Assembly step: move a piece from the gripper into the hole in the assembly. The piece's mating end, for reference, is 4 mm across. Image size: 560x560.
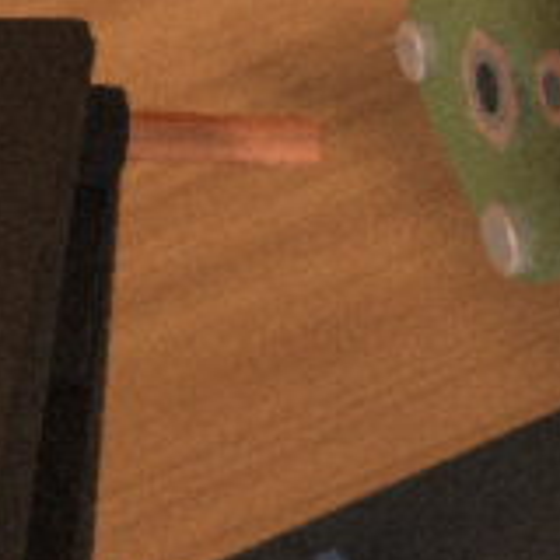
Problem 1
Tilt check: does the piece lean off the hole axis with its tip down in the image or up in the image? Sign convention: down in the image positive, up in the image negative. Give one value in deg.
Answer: 11
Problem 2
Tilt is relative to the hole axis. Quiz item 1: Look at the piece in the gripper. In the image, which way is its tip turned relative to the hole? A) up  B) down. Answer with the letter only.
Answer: B
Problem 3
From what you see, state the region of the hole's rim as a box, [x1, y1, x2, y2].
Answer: [476, 62, 499, 114]
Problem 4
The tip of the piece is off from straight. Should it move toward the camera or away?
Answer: toward
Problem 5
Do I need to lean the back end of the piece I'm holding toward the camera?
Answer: No.
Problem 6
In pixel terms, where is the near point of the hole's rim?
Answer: (498, 85)
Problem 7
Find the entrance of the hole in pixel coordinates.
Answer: (487, 88)
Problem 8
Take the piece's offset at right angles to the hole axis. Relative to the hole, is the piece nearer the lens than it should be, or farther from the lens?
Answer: Farther
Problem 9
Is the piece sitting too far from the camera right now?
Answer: Yes
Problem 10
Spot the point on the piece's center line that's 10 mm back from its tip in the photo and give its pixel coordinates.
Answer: (207, 138)
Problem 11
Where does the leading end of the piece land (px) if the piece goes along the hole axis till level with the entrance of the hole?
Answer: (460, 115)
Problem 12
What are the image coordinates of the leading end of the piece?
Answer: (316, 142)
